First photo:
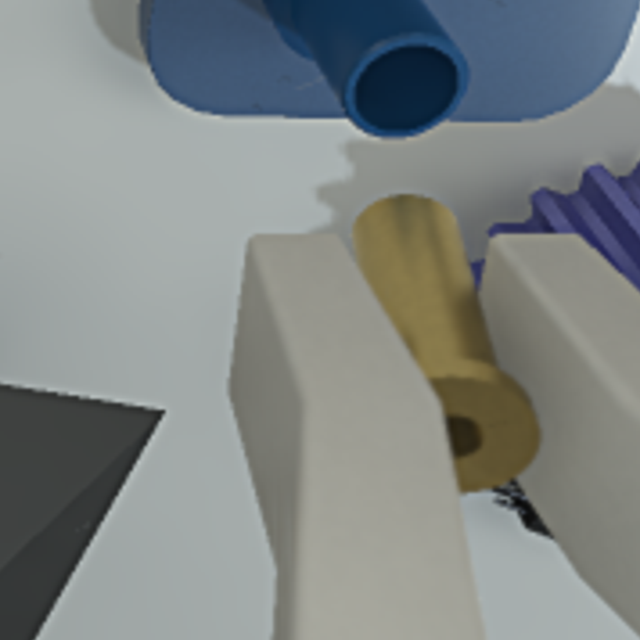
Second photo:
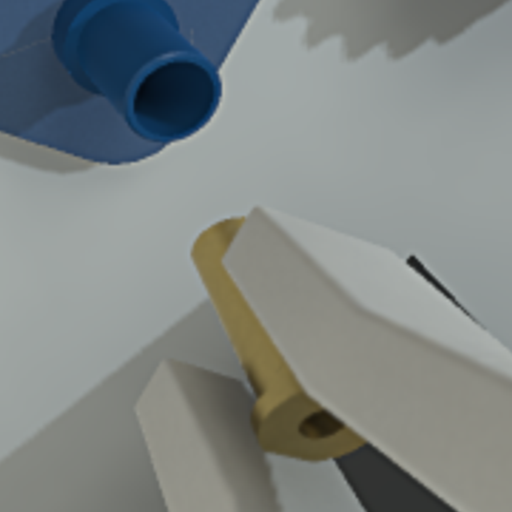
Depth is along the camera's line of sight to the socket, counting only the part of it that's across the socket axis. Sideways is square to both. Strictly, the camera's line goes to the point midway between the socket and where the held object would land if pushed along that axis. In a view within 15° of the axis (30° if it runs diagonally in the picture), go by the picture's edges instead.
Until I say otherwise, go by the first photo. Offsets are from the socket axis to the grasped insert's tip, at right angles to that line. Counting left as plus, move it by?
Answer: -7.4 mm
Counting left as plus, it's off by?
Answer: 7.4 mm
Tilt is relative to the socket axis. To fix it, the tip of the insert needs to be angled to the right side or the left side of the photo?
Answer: It needs to be angled to the left side.
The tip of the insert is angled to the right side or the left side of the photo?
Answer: It is angled to the right side.
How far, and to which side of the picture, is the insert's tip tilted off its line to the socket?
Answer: 10° to the right
